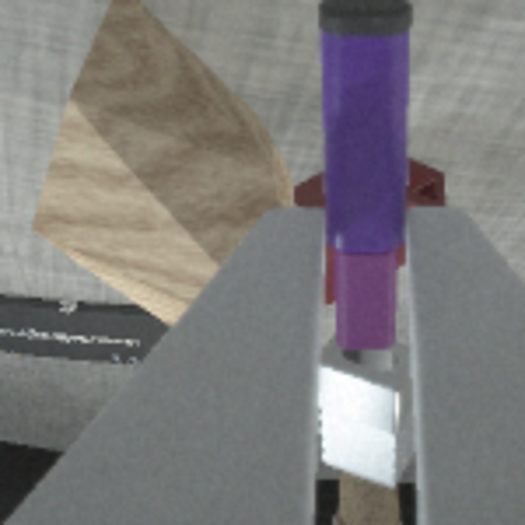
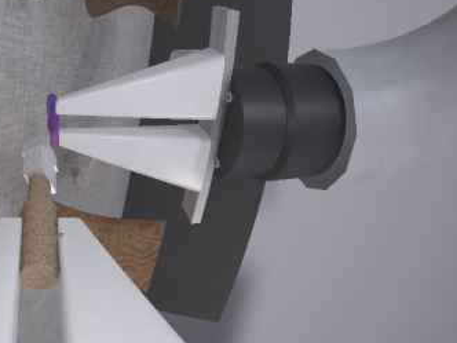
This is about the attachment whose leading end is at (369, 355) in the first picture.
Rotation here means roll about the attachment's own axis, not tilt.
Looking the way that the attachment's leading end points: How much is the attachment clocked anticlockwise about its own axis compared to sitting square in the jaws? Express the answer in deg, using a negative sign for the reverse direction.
27
